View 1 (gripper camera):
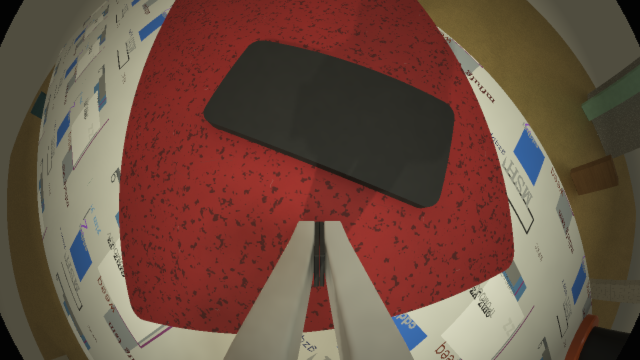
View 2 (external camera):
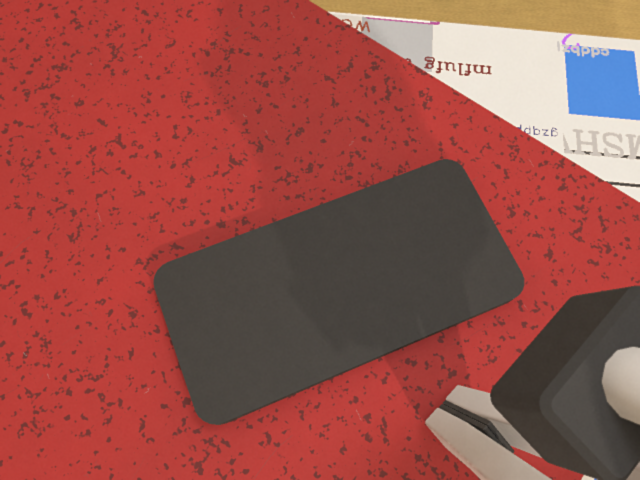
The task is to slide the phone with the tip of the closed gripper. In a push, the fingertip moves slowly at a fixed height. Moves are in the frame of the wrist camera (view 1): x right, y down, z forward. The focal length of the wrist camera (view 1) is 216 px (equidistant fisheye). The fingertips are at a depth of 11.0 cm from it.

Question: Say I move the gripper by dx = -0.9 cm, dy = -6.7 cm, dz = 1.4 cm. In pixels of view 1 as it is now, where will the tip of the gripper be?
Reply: (304, 116)

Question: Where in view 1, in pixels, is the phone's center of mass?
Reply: (332, 107)

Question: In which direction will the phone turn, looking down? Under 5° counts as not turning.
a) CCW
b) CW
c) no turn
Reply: b
